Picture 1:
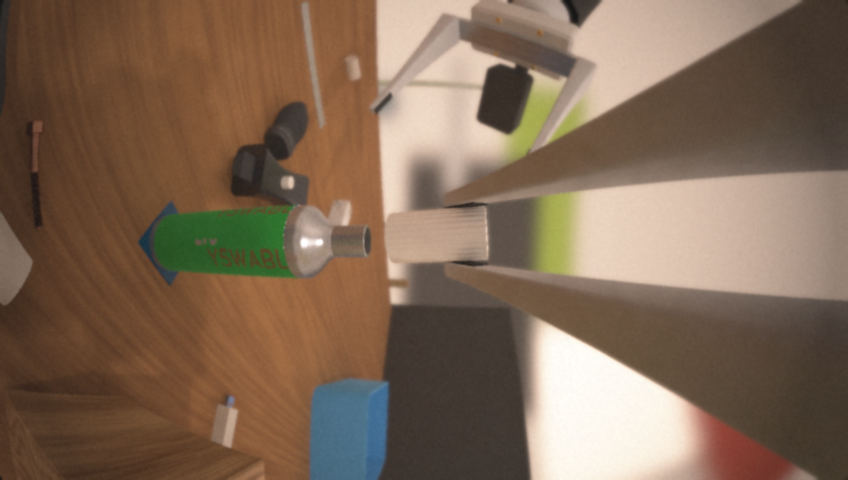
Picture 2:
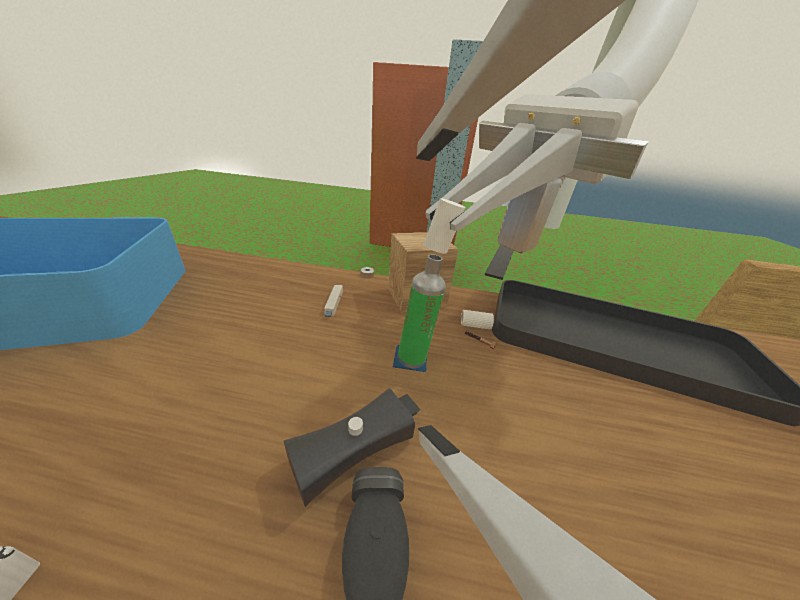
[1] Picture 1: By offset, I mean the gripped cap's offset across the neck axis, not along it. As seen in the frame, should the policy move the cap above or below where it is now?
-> Below
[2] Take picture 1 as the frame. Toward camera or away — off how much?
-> 3 mm away from the camera.
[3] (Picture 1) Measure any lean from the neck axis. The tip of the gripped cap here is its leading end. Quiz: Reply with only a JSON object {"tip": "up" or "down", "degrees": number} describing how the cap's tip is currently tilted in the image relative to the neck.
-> {"tip": "down", "degrees": 3}
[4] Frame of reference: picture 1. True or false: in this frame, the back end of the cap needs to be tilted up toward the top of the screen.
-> False
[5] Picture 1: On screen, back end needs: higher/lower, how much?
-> Lower, 3°
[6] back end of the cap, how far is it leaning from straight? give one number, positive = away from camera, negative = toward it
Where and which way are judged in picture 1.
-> -9°
